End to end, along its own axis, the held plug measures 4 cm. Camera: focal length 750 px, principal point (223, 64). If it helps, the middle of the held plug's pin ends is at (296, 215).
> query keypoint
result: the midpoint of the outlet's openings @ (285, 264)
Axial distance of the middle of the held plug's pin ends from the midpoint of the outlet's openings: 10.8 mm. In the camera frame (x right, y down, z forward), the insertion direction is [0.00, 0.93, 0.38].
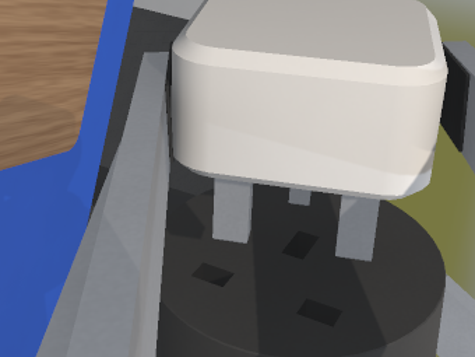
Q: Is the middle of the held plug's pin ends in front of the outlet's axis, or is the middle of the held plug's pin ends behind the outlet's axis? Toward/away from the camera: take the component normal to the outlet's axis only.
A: Behind
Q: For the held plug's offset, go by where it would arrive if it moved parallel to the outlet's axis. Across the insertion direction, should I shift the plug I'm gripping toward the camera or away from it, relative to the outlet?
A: I should shift it toward the camera.
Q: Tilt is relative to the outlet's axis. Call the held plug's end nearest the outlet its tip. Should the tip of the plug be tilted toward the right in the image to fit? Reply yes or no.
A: yes
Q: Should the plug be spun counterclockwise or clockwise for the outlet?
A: Clockwise
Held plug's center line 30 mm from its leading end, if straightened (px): (303, 70)
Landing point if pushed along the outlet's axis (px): (294, 262)
